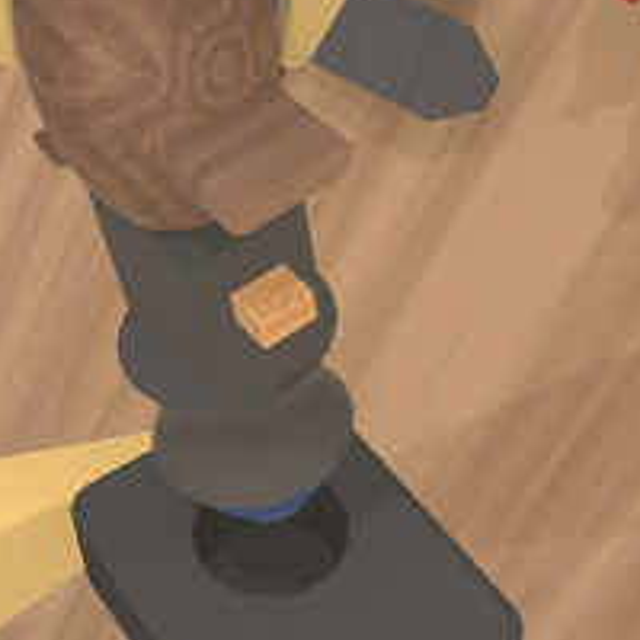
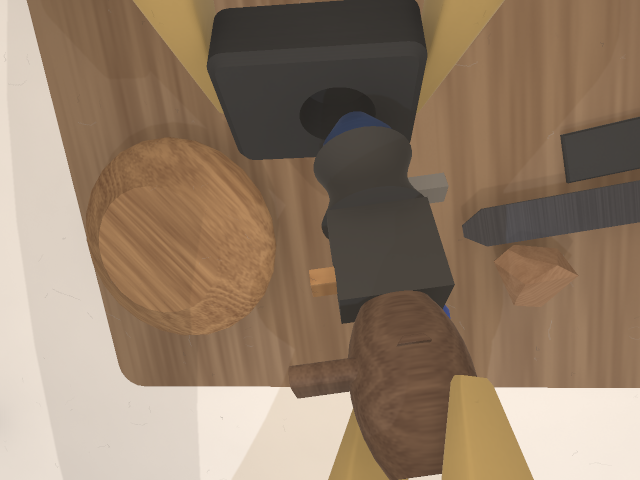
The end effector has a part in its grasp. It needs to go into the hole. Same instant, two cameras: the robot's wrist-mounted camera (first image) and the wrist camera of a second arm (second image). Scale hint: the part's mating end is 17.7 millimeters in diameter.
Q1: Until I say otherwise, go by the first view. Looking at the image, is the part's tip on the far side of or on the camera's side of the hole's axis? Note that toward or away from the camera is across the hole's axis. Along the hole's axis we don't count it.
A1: far side
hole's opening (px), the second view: (337, 116)
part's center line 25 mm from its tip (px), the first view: (231, 350)
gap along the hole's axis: 0.8 mm
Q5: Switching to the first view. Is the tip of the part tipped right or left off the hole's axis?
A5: right
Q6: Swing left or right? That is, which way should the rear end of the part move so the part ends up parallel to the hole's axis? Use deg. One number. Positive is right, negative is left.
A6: 7.8
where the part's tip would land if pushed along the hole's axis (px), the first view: (269, 496)
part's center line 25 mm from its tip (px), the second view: (372, 207)
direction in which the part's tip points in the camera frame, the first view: [0.21, 0.58, 0.79]
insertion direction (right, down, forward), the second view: [-0.01, -0.90, 0.43]
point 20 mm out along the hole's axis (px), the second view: (340, 186)
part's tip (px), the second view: (354, 125)
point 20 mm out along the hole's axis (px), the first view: (266, 426)
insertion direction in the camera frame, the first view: [0.07, 0.55, 0.83]
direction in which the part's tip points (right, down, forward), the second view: [-0.12, -0.85, 0.52]
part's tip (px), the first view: (269, 492)
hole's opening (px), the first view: (270, 529)
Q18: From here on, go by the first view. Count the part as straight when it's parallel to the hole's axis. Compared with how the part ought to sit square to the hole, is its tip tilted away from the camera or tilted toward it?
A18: Toward it
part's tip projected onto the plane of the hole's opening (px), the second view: (353, 122)
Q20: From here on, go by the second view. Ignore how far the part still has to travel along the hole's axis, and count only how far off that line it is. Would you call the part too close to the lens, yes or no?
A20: No
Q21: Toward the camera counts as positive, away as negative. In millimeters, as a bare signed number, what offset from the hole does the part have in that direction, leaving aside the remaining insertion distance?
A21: -2.7
